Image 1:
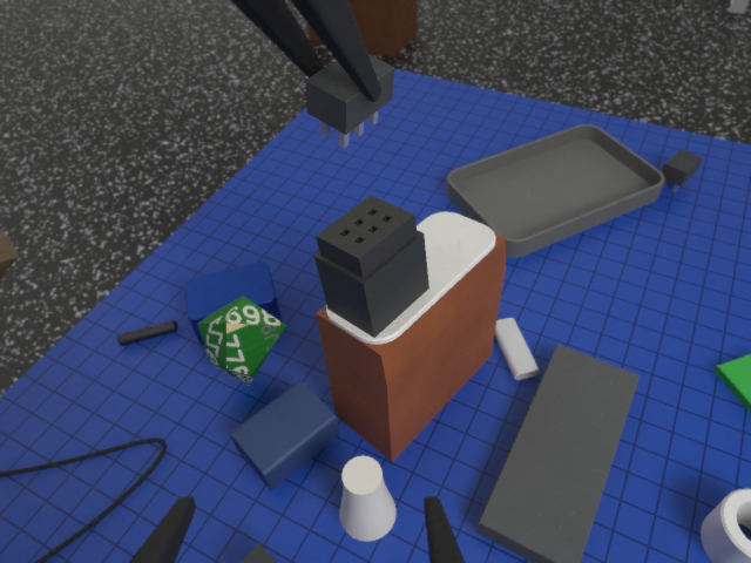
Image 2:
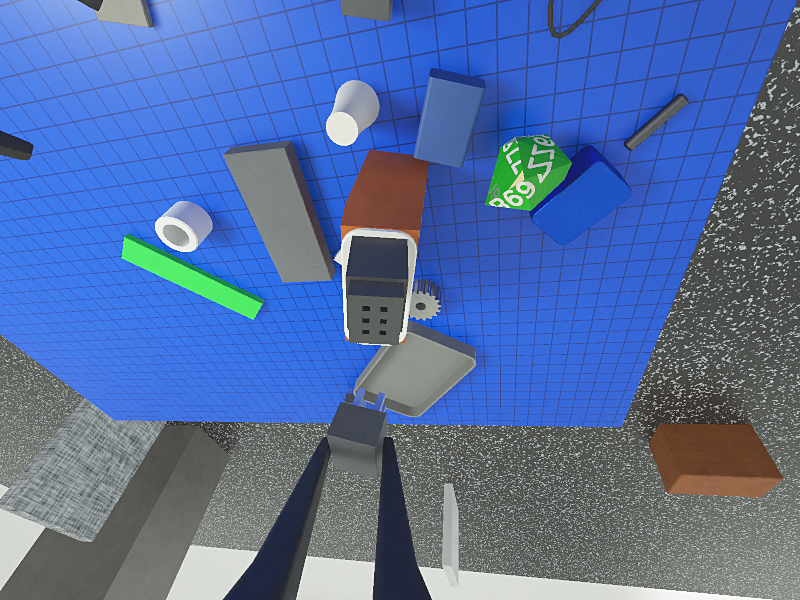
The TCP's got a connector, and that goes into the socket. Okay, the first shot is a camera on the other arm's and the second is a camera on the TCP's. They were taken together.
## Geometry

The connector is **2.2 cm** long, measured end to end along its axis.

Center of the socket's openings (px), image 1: (365, 225)
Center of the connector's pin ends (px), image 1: (349, 128)
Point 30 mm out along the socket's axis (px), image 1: (353, 160)
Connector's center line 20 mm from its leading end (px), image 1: (350, 79)
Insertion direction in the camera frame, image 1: [0.13, 0.72, 0.68]
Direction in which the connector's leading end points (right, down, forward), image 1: [-0.05, 0.59, 0.81]
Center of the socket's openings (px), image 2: (374, 321)
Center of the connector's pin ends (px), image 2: (373, 404)
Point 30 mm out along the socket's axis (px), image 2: (371, 375)
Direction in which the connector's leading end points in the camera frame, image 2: [0.25, -0.65, 0.72]
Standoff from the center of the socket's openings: 42 mm
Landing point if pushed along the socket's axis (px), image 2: (377, 324)
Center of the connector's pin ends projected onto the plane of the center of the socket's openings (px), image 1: (366, 221)
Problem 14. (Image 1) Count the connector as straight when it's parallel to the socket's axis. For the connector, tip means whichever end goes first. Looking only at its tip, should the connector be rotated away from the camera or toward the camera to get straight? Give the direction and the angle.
Toward the camera, 12°
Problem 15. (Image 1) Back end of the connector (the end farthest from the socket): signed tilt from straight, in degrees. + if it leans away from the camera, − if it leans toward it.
-12°
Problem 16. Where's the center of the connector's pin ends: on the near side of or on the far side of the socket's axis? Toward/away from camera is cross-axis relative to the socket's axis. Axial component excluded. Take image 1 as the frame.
Far side
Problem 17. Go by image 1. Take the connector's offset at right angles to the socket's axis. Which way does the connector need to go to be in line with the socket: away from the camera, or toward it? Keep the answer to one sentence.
It needs to go toward the camera.
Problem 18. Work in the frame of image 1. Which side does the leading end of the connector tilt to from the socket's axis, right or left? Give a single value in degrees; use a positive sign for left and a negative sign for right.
9
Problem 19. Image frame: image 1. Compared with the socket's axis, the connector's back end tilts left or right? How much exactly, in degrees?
Right, 9°
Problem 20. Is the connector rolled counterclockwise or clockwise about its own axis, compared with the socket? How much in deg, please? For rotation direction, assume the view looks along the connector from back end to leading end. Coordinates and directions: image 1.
Counterclockwise, 4°
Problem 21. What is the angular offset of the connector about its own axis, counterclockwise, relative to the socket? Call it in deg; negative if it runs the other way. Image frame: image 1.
4
